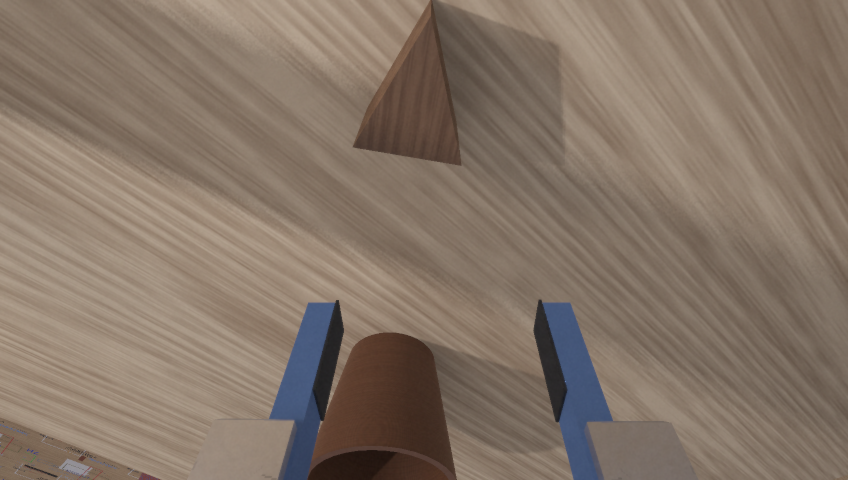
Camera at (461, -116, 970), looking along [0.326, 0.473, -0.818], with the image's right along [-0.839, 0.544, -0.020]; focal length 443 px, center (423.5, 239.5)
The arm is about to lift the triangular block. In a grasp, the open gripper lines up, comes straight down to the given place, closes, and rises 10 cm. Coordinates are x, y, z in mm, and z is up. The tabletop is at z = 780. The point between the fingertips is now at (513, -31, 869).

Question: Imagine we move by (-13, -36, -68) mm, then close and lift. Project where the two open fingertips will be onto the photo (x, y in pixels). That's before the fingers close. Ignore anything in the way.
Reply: (339, 125) and (495, 123)

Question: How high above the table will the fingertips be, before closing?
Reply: 22 mm

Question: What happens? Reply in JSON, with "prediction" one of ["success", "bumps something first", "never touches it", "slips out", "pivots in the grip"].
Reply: {"prediction": "success"}
